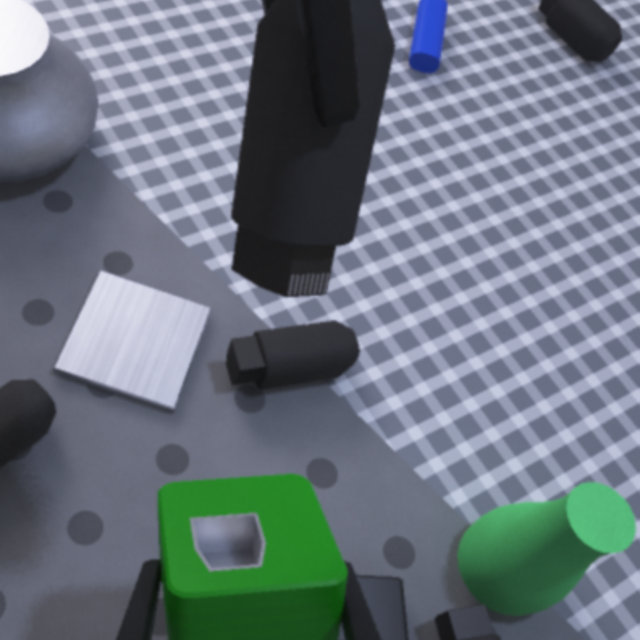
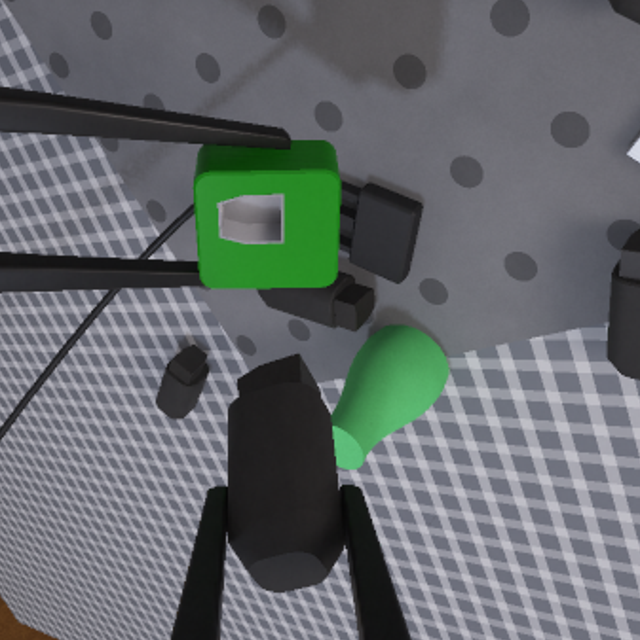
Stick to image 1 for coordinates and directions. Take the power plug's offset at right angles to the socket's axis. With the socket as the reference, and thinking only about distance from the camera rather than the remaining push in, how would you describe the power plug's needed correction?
Closer to the camera

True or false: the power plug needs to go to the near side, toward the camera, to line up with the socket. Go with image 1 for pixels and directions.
True

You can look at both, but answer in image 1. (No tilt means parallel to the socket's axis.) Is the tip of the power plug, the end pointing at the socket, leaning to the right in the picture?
No

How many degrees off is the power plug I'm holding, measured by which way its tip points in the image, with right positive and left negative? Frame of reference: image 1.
-7°

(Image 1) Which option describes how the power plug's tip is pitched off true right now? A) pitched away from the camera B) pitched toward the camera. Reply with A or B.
B

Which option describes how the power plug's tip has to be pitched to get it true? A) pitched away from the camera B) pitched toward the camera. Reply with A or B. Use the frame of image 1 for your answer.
A

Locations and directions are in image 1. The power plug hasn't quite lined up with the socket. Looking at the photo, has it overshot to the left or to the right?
It has overshot to the right.
